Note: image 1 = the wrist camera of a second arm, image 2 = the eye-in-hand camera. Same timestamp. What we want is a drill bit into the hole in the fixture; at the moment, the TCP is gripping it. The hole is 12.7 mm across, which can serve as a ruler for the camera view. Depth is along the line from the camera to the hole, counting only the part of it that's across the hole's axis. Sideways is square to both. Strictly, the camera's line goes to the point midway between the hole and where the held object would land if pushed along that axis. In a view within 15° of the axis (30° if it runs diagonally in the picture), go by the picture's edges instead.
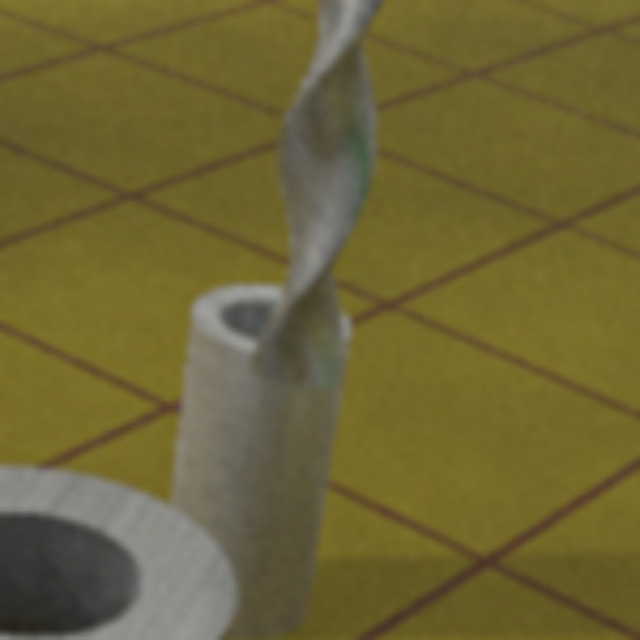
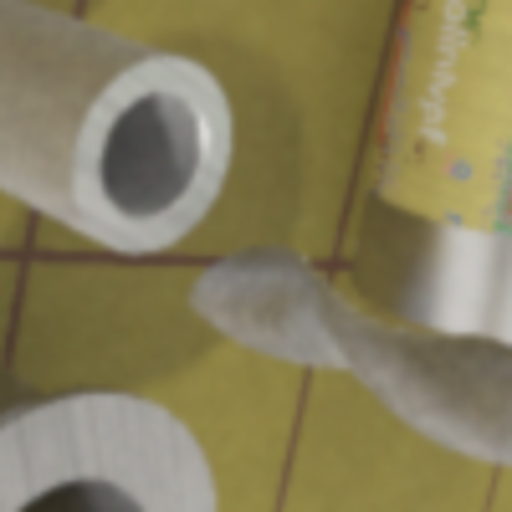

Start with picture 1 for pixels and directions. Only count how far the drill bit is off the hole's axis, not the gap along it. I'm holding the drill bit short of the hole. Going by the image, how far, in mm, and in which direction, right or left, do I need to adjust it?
3.8 mm, left

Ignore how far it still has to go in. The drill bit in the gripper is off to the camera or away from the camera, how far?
To the camera, 16.7 mm.
